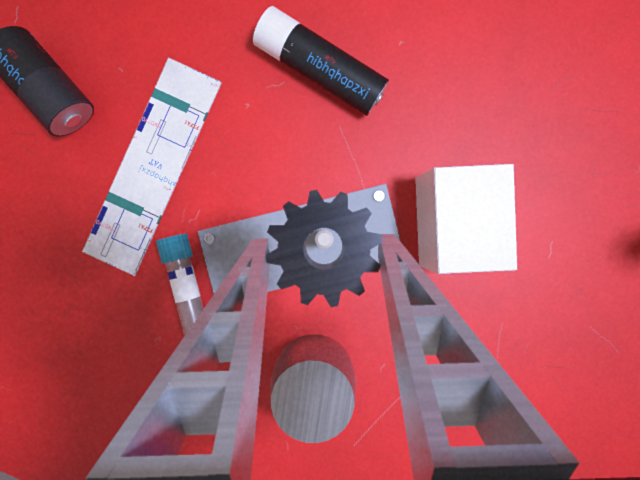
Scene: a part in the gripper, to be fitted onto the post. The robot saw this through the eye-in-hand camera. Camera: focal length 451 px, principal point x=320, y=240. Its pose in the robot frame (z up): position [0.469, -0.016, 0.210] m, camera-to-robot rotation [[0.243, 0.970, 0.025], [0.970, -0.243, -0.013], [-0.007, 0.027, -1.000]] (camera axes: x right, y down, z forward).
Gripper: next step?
It's lined up and straight, so guide it straight on.
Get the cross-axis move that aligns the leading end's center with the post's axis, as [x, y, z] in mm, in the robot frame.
[0.1, 0.3, 0.0]
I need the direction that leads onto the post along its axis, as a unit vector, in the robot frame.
[0.00, 0.00, -1.00]
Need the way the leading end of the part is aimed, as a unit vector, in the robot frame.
[0.00, 0.00, -1.00]
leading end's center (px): x=324, y=246
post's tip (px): x=324, y=239
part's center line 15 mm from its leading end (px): x=323, y=248
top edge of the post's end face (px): x=324, y=232
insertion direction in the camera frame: [0.01, -0.03, 1.00]
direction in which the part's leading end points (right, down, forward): [0.01, -0.03, 1.00]
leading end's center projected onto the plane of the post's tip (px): x=323, y=239
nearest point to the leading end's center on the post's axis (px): x=325, y=246
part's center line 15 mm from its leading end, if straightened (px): x=324, y=248
